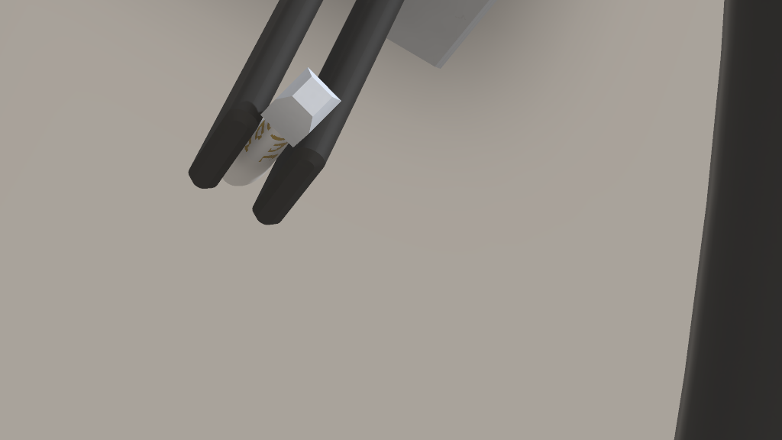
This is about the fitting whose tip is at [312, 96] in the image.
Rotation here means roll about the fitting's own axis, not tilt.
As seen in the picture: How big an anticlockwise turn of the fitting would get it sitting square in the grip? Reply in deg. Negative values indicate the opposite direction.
16
